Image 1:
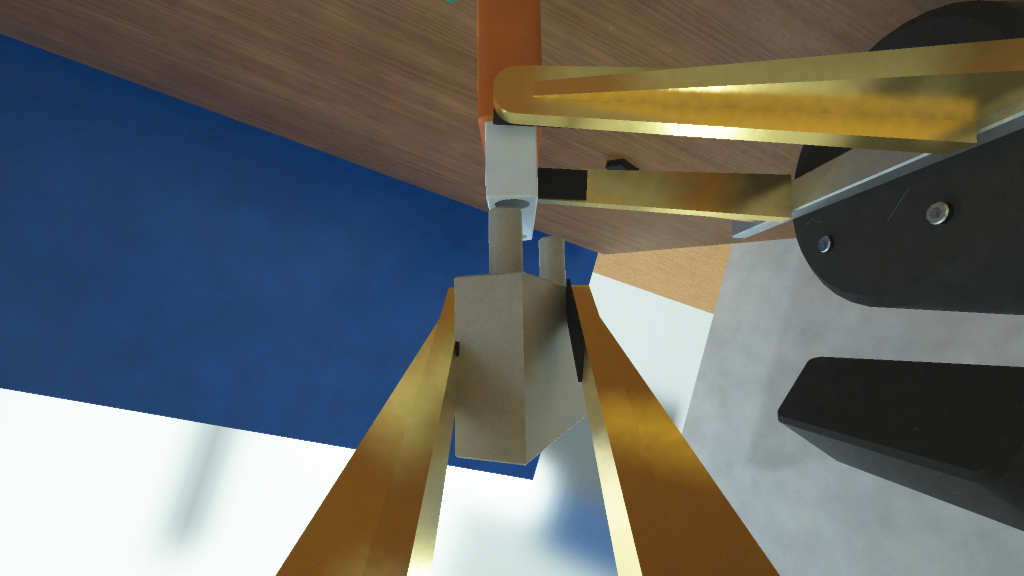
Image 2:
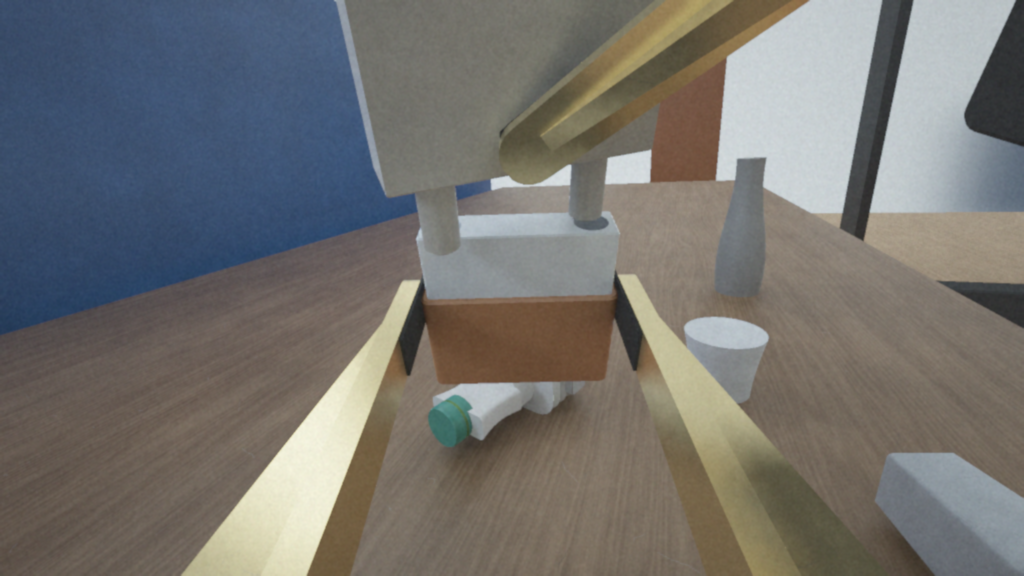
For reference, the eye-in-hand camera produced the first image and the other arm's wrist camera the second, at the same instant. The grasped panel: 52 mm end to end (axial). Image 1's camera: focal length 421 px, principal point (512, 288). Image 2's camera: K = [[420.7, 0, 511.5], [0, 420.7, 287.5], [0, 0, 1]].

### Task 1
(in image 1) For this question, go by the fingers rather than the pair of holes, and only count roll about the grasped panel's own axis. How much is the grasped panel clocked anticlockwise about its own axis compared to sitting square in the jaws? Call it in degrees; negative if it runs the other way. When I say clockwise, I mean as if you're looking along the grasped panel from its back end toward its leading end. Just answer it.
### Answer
22

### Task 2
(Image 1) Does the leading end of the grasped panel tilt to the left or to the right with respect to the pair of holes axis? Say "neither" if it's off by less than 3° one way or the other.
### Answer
neither

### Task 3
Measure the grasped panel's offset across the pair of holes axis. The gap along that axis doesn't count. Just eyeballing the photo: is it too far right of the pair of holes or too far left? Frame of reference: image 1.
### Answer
It's too far right.

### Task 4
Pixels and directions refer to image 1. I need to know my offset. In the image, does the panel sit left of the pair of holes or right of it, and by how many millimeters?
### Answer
Right of it, 5 mm

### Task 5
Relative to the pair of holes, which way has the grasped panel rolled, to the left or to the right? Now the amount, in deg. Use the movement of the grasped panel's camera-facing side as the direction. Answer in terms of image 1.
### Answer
22° left

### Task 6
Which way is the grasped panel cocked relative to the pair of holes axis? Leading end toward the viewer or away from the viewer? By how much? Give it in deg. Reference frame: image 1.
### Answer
0°
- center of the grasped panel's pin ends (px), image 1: (531, 226)
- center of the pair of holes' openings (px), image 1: (513, 223)
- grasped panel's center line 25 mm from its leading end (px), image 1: (533, 322)
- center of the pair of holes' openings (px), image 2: (517, 224)
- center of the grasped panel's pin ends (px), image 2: (517, 230)
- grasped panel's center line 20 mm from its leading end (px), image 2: (516, 136)
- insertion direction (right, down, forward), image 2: [0.03, 0.81, 0.59]
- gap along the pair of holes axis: 0.1 cm
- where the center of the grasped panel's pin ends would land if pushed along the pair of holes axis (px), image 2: (517, 234)
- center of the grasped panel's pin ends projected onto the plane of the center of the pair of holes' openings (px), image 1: (531, 222)
